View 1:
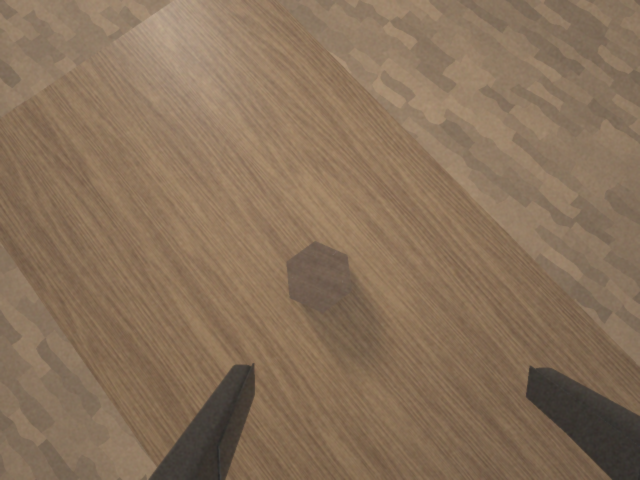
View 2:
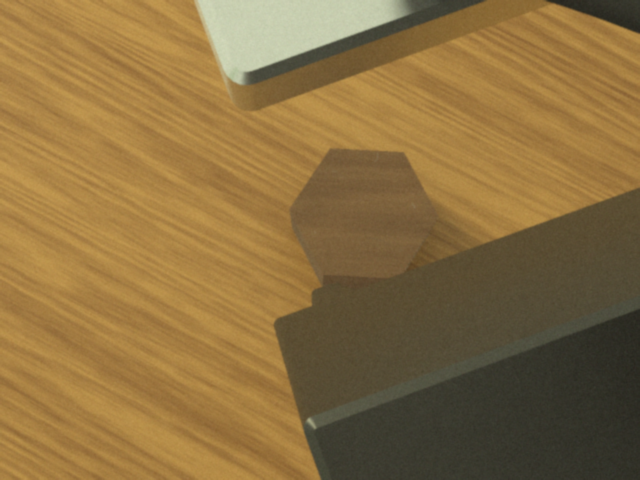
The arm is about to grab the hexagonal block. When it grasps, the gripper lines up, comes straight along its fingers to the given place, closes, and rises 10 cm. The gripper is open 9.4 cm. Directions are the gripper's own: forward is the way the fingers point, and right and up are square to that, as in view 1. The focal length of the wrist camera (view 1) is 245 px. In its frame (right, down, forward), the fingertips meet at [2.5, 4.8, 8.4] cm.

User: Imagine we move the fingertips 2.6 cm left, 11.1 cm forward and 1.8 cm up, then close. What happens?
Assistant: It's held firmly, and lifts cleanly.

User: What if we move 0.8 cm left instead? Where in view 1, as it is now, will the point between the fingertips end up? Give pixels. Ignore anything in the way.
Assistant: [368, 379]

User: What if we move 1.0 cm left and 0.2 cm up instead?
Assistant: [362, 373]
